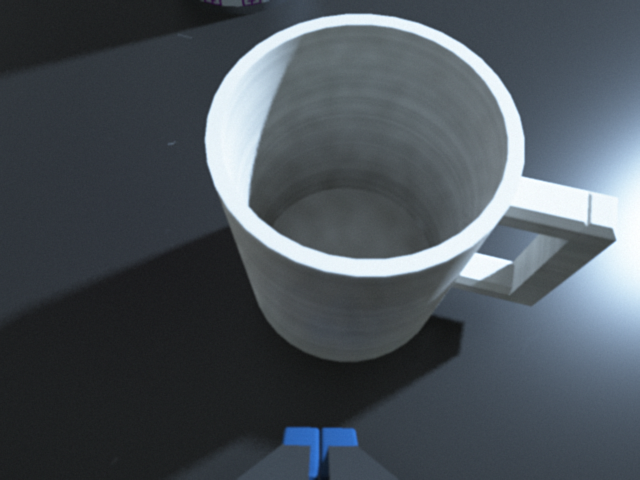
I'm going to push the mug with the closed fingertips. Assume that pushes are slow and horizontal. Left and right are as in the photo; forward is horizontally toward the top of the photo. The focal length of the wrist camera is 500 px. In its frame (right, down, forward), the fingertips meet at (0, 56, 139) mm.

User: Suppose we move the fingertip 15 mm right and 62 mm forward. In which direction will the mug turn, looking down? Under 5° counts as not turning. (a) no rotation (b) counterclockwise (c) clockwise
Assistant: a
